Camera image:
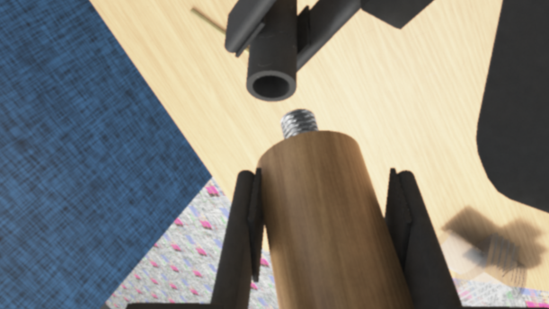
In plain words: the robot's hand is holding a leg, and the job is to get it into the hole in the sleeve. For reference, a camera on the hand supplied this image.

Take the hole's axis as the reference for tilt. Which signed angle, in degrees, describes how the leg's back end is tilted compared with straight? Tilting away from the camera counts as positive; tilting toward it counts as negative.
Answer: -5°
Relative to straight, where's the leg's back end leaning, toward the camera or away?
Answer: It's leaning toward the camera.
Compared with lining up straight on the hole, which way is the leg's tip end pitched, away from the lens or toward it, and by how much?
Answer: Away from the lens, 5°
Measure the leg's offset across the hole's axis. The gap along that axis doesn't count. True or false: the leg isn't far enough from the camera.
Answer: True
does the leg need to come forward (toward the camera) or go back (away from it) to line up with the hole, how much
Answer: back, 2 mm
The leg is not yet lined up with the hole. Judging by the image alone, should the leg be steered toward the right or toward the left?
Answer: Toward the left
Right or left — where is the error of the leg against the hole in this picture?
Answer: Right
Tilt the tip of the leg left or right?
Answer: Right
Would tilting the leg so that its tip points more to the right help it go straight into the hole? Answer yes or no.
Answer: yes
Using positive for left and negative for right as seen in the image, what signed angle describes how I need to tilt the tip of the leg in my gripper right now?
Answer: -11°
